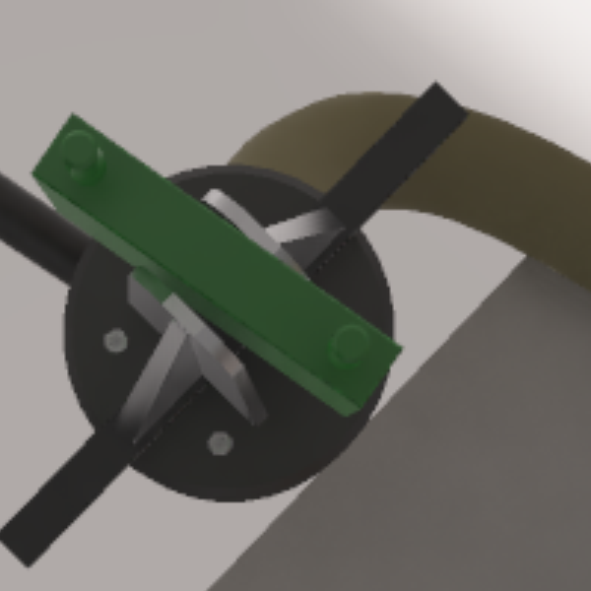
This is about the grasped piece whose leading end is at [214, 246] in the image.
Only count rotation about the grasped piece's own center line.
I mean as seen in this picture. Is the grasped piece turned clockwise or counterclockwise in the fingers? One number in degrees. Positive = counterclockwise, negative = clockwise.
+9
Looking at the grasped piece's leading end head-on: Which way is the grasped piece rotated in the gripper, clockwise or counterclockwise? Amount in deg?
Counterclockwise, 9 deg
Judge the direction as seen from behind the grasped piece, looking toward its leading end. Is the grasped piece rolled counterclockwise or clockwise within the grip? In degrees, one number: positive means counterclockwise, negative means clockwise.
-9
